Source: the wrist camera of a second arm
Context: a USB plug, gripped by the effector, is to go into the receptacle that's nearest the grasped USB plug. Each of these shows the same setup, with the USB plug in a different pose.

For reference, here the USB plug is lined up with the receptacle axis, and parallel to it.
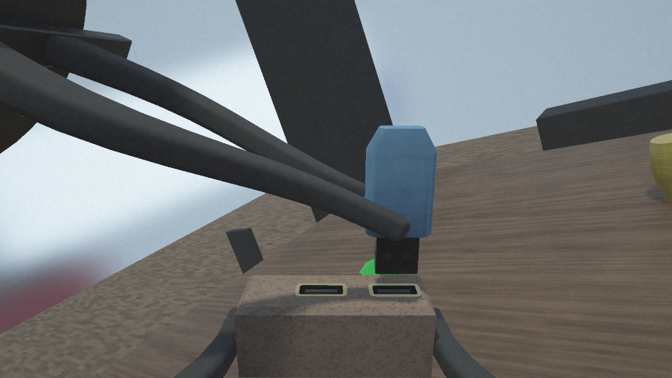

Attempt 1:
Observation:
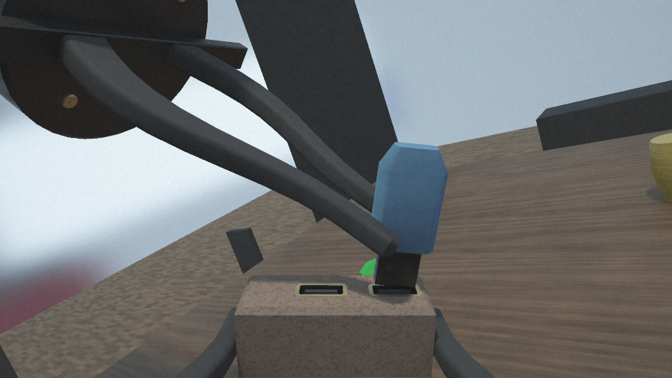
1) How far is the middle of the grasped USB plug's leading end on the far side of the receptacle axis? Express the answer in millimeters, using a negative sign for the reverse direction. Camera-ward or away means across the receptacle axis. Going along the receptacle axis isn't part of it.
2
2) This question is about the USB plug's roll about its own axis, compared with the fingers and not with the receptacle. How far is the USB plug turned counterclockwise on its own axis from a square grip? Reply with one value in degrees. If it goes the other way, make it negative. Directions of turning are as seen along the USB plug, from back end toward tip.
26
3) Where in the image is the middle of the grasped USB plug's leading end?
(393, 282)
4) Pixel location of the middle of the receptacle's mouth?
(394, 289)
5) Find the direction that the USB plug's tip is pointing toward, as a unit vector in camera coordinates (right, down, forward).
[-0.10, 0.94, 0.33]

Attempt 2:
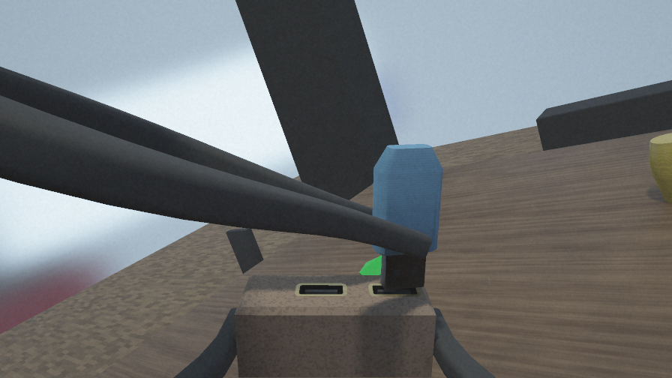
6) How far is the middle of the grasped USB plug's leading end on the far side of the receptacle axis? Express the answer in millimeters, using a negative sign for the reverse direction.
1
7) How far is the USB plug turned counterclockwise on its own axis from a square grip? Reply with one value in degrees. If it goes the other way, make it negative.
-16
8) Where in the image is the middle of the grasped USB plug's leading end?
(402, 285)
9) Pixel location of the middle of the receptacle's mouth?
(394, 289)
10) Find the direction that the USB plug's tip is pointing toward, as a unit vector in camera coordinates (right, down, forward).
[0.00, 0.96, 0.28]

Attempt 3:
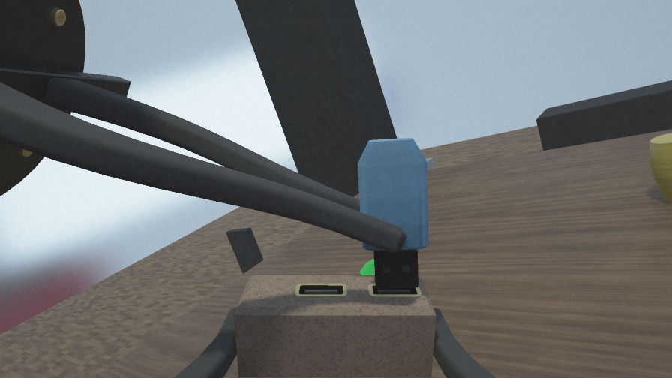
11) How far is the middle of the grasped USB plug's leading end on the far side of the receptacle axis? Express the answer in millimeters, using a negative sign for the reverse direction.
-2
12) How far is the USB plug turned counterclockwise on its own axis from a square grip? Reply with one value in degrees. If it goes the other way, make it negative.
-4
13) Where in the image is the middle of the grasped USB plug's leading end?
(396, 285)
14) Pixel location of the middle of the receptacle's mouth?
(394, 289)
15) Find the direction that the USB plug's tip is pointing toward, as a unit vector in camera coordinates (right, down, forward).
[0.07, 0.98, 0.20]

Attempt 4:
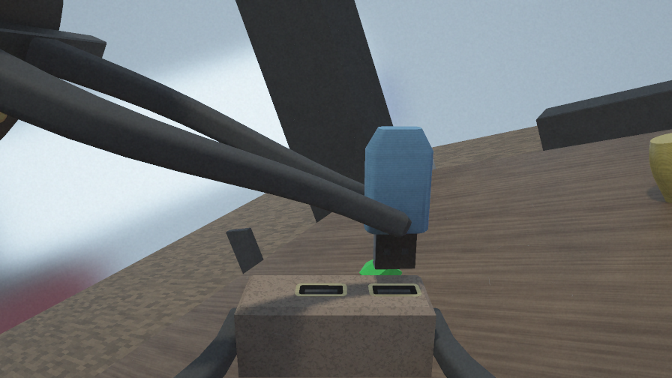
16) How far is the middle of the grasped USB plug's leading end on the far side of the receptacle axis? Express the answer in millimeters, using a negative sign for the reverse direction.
5
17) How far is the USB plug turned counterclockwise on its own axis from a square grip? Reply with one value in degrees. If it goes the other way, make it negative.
-3
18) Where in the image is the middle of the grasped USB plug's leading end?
(393, 266)
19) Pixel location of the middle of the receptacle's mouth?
(394, 289)
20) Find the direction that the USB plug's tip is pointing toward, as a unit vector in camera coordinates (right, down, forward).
[0.00, 0.96, 0.28]

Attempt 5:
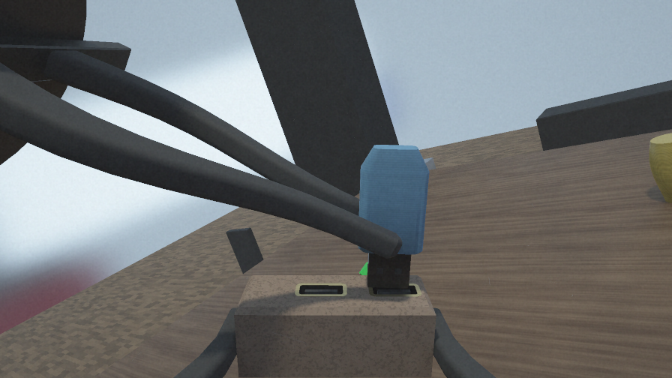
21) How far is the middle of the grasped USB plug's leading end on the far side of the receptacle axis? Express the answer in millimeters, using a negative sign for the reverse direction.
2
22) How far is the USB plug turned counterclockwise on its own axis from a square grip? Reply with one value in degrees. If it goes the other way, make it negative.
-2
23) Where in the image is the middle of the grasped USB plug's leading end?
(387, 284)
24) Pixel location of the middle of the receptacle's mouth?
(394, 289)
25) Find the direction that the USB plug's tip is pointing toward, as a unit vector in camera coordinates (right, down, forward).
[-0.02, 0.95, 0.30]

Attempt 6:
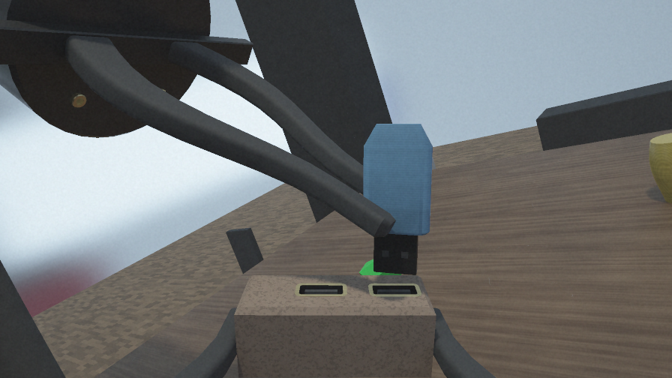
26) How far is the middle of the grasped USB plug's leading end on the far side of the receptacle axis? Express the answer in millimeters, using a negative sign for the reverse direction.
-2
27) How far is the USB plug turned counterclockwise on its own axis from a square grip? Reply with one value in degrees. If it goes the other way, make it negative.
15
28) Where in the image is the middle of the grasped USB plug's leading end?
(395, 271)
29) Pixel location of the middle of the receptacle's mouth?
(394, 289)
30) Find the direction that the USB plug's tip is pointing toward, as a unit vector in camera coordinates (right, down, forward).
[0.00, 0.98, 0.18]

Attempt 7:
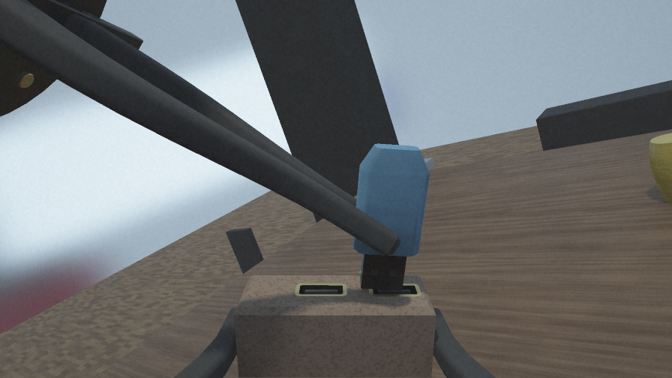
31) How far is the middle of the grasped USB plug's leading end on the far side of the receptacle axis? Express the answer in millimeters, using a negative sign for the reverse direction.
-1
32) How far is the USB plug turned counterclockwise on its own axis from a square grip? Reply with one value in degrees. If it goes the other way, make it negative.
0
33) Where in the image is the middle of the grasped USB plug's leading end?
(380, 285)
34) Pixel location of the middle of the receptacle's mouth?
(394, 289)
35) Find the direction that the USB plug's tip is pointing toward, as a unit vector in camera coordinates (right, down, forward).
[-0.07, 0.95, 0.31]
